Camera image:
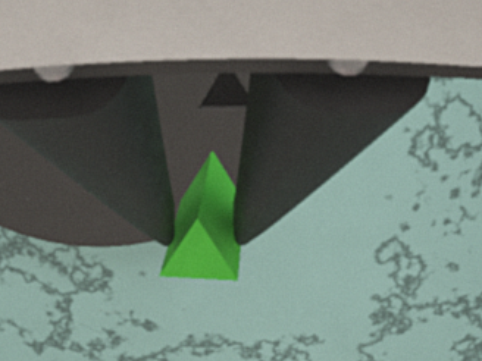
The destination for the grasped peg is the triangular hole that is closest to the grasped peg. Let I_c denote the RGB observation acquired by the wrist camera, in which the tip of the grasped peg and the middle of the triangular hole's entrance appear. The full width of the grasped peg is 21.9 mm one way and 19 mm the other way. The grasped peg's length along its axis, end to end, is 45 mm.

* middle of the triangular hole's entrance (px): [227, 92]
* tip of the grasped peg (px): [212, 185]
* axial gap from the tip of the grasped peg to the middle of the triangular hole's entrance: 53 mm
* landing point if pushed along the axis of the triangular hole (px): [209, 122]
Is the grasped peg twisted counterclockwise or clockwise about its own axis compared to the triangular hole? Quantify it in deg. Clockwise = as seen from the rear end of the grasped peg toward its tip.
0.0 degrees
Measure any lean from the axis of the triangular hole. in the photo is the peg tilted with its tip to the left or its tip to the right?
right
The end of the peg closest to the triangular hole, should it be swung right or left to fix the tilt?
It should be swung left.
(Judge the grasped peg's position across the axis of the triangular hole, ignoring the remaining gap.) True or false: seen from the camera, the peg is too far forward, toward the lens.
False
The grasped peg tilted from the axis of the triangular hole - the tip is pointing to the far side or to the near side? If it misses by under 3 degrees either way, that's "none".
far side
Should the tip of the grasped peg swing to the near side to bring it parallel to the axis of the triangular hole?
yes
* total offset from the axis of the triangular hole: 15 mm
